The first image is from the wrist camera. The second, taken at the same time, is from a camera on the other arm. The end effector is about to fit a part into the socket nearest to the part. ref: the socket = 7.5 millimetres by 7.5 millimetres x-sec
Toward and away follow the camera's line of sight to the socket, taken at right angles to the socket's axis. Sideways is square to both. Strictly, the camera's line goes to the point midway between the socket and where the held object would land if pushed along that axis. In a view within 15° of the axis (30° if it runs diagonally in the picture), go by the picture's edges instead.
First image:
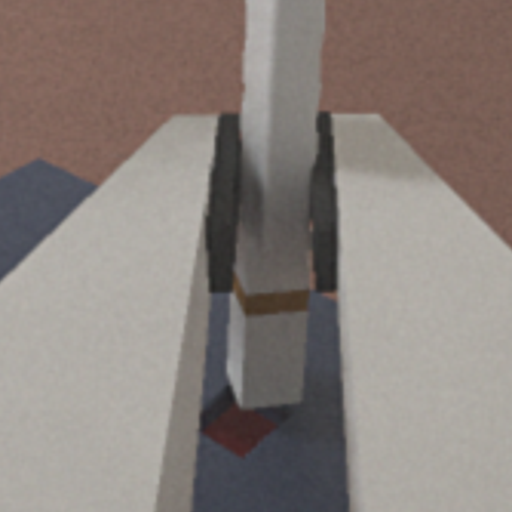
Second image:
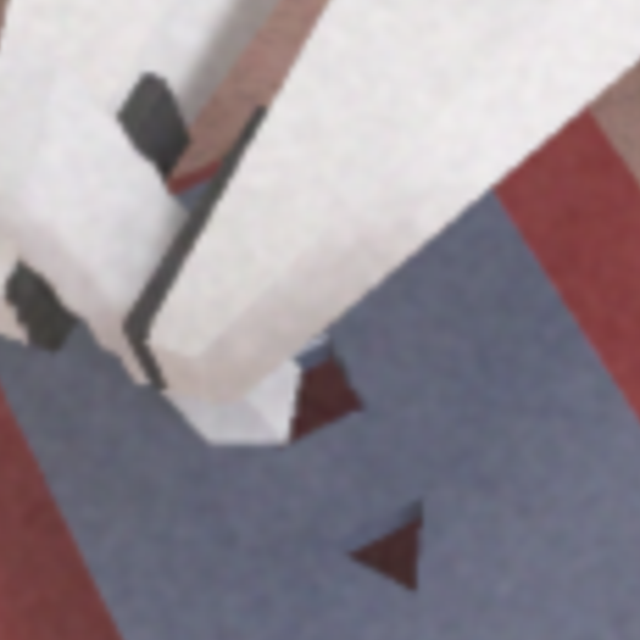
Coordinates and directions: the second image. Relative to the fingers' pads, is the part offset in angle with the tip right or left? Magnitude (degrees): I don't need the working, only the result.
right, 4 deg
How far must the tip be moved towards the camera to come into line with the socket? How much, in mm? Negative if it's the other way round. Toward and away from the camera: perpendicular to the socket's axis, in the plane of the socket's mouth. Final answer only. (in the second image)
-0.4
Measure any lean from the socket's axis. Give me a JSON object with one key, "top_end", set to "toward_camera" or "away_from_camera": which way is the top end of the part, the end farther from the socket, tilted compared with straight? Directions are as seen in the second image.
{"top_end": "toward_camera"}
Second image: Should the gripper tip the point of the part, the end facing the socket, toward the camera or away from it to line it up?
Toward the camera
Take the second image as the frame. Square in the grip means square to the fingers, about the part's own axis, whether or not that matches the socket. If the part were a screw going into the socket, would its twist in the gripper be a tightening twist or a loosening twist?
It would be a loosening twist of 16 degrees.
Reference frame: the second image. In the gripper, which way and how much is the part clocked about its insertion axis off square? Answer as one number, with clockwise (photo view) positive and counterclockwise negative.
-16°
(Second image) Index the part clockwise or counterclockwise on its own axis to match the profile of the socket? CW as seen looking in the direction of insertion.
counterclockwise
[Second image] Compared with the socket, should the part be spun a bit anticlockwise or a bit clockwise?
anticlockwise
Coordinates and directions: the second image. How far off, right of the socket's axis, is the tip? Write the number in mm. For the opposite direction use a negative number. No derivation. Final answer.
-4.0
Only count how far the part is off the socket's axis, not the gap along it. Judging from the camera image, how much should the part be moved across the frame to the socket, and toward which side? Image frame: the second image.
4.0 mm toward the right
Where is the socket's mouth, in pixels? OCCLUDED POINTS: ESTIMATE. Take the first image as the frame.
[239, 416]
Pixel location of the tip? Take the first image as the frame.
[263, 388]
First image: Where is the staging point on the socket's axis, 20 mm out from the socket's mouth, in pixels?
[230, 258]
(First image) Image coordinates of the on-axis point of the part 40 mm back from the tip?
[283, 24]
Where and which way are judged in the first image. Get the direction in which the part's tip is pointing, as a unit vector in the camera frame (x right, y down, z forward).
[-0.06, 0.96, 0.28]
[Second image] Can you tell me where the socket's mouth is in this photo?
[302, 391]
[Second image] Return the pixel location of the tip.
[255, 406]
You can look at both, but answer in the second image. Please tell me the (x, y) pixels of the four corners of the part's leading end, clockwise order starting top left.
[224, 369], [301, 370], [287, 444], [210, 443]
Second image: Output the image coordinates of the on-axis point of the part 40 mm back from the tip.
[39, 153]
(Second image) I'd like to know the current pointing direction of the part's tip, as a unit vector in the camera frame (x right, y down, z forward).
[0.18, 0.38, 0.91]
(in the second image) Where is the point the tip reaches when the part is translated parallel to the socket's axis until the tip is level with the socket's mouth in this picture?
[258, 412]
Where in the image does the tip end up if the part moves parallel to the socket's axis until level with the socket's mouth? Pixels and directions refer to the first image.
[263, 395]
